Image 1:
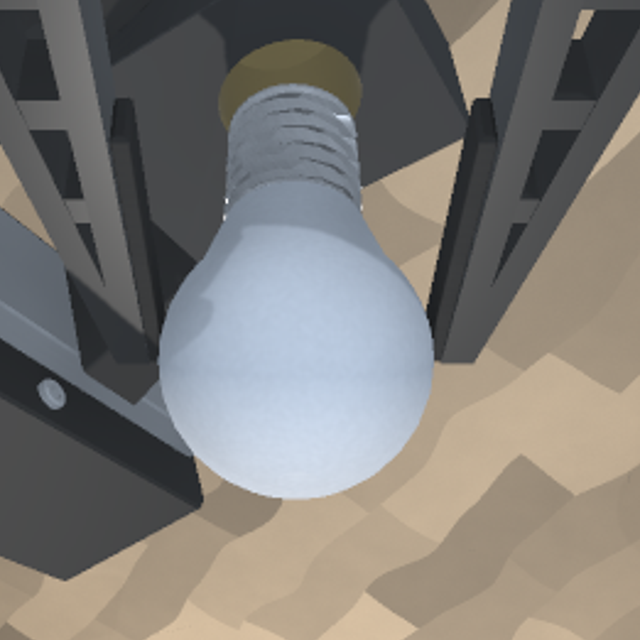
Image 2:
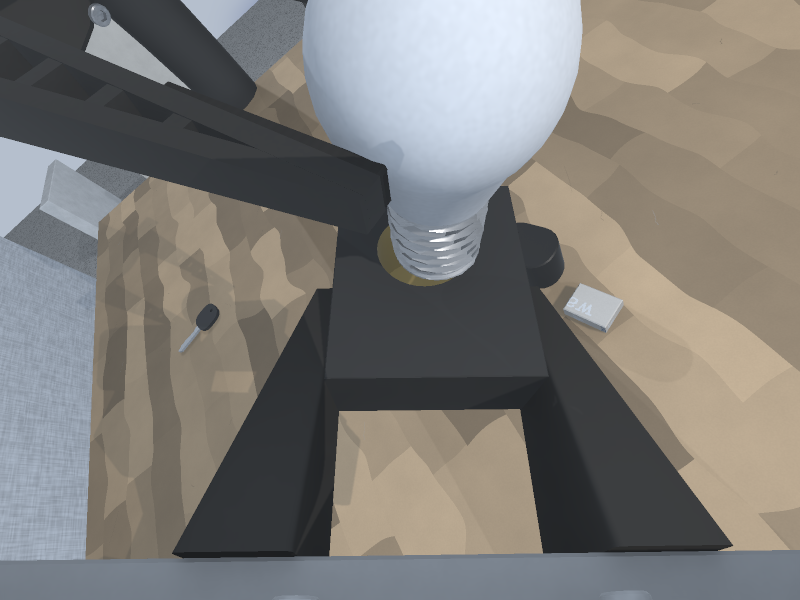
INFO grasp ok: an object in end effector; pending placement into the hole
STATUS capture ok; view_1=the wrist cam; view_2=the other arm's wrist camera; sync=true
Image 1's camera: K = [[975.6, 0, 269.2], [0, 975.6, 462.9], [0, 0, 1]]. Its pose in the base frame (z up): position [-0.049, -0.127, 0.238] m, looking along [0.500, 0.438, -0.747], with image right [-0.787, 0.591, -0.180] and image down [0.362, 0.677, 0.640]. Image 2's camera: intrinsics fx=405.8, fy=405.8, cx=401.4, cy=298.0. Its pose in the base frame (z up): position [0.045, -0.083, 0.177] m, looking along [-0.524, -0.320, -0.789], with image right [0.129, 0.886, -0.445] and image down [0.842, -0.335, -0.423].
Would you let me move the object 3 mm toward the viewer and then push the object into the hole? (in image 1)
Not yet. Swing the object's tail end 6 degrees to the right, pivoting on its leading end. Then make that move, and guide it straight in.
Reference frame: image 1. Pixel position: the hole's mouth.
(290, 101)
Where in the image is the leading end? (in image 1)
(292, 133)
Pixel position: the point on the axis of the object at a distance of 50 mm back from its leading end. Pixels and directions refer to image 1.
(297, 473)
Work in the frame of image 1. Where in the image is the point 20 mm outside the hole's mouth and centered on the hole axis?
(309, 220)
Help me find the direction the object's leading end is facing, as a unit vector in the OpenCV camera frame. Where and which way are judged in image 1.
[0.00, -0.87, 0.49]
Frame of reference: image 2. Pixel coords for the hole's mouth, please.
(422, 248)
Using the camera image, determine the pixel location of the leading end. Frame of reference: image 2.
(436, 244)
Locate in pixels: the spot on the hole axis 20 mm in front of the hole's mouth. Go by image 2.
(428, 168)
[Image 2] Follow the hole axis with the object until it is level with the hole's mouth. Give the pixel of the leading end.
(435, 253)
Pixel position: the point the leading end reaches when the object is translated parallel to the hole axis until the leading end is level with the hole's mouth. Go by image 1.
(289, 118)
